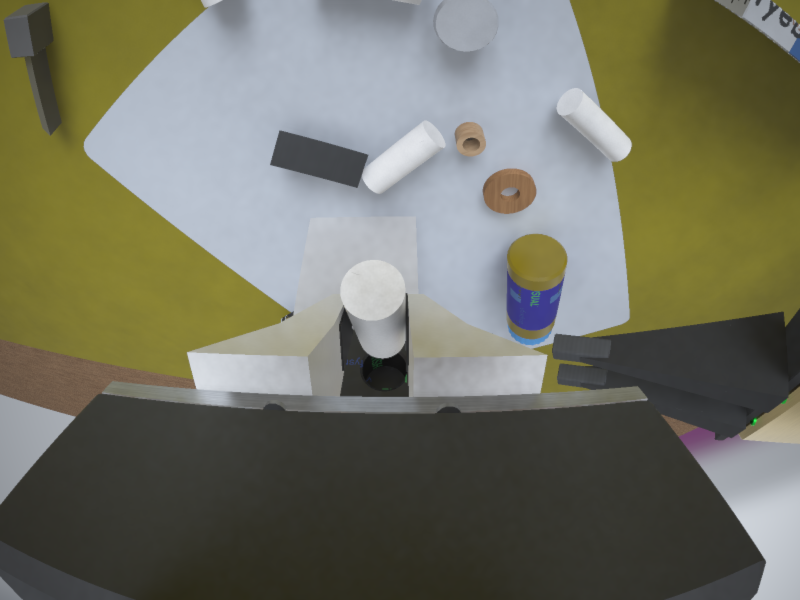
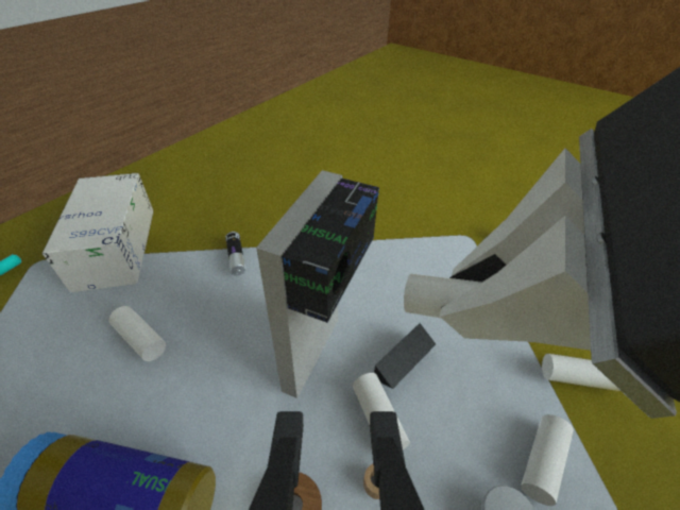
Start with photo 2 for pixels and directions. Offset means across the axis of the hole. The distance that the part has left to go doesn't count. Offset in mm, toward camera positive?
1 mm

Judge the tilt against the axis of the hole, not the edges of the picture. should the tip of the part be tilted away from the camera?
no

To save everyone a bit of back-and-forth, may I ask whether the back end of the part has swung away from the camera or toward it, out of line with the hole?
Toward

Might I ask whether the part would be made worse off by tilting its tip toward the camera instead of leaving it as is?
No

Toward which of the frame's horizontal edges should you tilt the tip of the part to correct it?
Toward the top edge

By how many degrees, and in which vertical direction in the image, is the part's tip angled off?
10° down
